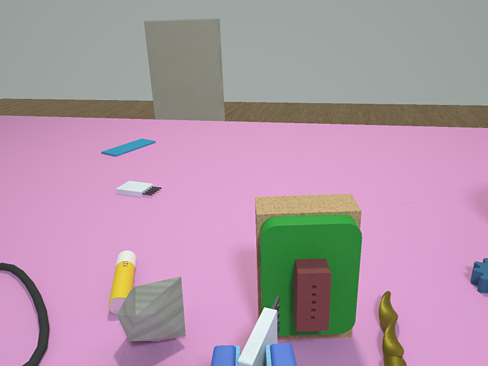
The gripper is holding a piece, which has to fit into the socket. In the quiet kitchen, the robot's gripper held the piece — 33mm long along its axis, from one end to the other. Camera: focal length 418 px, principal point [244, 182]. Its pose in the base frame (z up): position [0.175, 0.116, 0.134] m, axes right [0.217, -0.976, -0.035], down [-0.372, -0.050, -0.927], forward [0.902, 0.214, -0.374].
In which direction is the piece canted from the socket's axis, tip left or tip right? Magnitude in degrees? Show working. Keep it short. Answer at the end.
Tip at [278, 313]
20 mm back along its center line: [260, 353]
If it were straight, that would be at [283, 354]
The difference has a component of 22.8 px left
At about 3.1 px/mm, that's 22.8 / 3.1 = 7.4 mm
Its back end leans asin(7.4 / 20) = 22° that way, so its tip points right
So: 22° right

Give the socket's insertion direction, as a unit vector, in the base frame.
[0.97, 0.22, 0.00]

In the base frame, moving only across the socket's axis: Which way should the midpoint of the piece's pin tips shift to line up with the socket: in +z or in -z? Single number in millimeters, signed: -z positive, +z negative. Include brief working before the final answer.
Move right ≈ 13.3 mm, along [0.22, -0.96, 0.16]
Move away from the camera ≈ 1.8 mm, along [0.04, -0.16, -0.99]
z: 13.3 × 0.16 + 1.8 × -0.99 = 0.3 mm
So: -0.3

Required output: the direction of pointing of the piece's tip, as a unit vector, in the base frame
[0.99, -0.15, 0.03]
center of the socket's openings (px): [313, 303]
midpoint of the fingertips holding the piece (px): [253, 361]
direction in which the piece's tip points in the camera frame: [0.36, -0.39, 0.85]
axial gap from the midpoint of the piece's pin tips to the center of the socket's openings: 4.6 mm
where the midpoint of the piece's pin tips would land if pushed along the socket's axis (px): [277, 304]
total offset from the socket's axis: 13.4 mm
